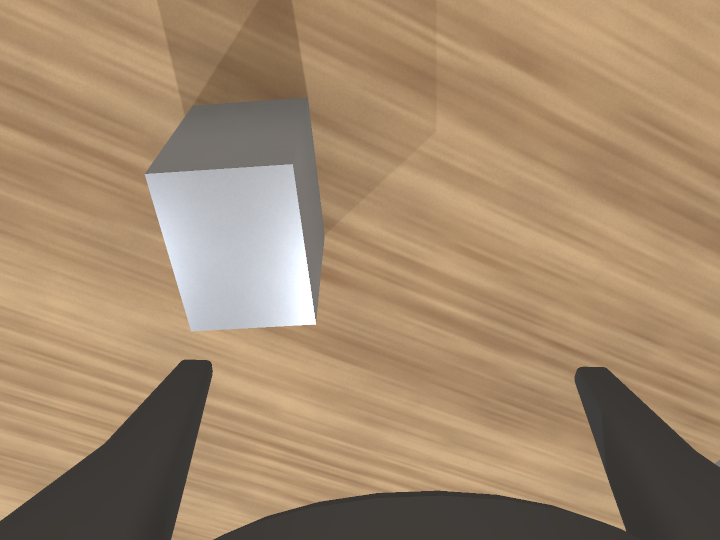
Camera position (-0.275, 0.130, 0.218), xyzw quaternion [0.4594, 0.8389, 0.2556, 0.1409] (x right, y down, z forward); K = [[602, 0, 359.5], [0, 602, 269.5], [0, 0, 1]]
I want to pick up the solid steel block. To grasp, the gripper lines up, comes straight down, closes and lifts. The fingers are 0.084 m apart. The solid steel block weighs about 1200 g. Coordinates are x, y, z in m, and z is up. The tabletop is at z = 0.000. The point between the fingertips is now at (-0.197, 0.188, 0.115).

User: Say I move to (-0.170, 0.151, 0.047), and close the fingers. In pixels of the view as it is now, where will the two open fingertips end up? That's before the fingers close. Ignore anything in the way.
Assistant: (115, 229) and (371, 234)

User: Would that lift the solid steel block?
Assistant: Yes
